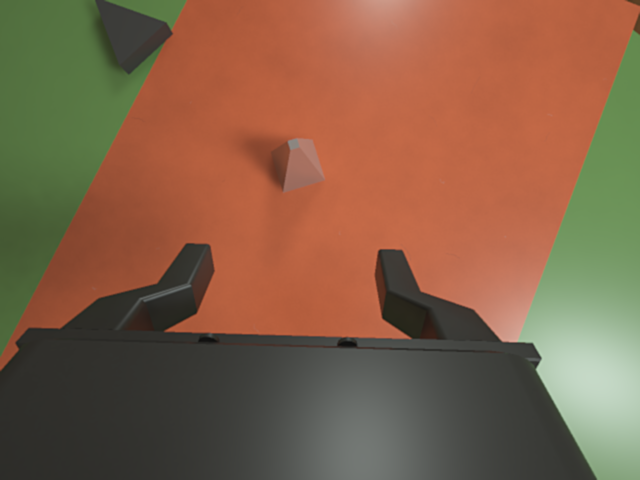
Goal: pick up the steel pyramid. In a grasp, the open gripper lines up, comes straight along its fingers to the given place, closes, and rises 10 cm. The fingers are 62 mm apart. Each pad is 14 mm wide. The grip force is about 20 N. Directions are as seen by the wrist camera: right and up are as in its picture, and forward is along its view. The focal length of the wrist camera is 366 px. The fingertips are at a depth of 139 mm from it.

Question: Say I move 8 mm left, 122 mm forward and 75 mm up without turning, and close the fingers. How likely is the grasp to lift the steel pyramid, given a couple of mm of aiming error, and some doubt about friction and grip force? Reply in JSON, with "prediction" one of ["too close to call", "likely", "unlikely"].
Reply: {"prediction": "too close to call"}

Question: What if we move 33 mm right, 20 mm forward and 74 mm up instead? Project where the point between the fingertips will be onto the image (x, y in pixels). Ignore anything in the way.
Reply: [372, 88]

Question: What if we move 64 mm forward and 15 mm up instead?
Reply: [302, 227]
